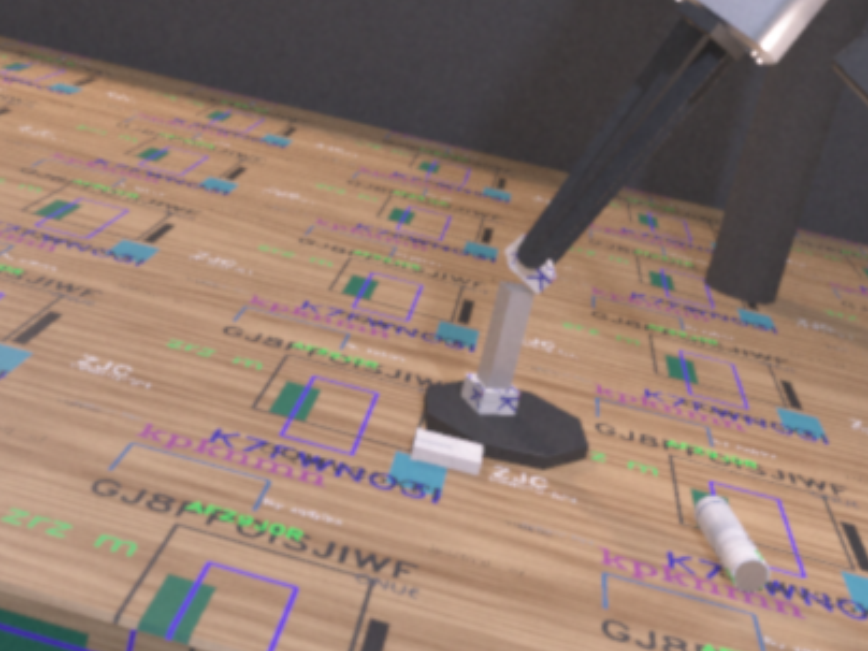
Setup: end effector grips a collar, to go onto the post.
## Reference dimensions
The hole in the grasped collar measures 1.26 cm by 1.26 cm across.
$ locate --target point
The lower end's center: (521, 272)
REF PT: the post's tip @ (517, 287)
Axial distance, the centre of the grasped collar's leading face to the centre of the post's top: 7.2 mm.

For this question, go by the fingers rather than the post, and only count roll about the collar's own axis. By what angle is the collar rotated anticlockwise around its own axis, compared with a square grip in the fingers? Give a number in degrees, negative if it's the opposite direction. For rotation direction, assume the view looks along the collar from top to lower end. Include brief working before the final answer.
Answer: Across its lower end, its midline runs from (506, 258) to (535, 285)
Square in the fingers, that would run from (507, 255) to (534, 288)
So it's rolled about 30° anticlockwise
Answer: 30

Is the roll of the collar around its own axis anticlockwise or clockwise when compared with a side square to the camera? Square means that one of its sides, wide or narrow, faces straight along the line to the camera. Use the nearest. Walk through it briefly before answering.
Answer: Across its lower end, its midline runs from (506, 258) to (535, 285)
Square to the camera, that would run from (507, 255) to (535, 288)
So it's rolled about 23° anticlockwise
Answer: anticlockwise

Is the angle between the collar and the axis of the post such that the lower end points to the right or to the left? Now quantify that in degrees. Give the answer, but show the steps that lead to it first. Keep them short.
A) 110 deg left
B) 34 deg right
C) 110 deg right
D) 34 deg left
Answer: Lower end at (521, 272)
10 mm back along its center line: (538, 257)
If it were straight, that would be at (526, 250)
The difference has a component of 12.8 px to the right
At about 2.3 px/mm, that's 12.8 / 2.3 = 5.6 mm
Its top leans asin(5.6 / 10) = 34° that way, so its lower end points to the left
Answer: D

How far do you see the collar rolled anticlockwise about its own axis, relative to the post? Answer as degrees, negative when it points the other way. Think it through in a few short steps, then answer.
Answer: Across its lower end, its midline runs from (506, 258) to (535, 285)
Matched to the post, that would run from (507, 261) to (534, 282)
So it's rolled about 17° clockwise
Answer: -17

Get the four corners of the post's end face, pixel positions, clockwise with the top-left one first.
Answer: (499, 281), (522, 283), (534, 293), (511, 291)

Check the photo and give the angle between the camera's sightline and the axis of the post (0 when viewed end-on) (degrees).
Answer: 74

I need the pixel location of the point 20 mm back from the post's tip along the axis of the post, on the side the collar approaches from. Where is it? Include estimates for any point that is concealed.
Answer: (528, 244)

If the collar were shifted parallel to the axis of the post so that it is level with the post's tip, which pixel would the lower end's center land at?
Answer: (517, 287)

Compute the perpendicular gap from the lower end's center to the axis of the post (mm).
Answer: 0.0
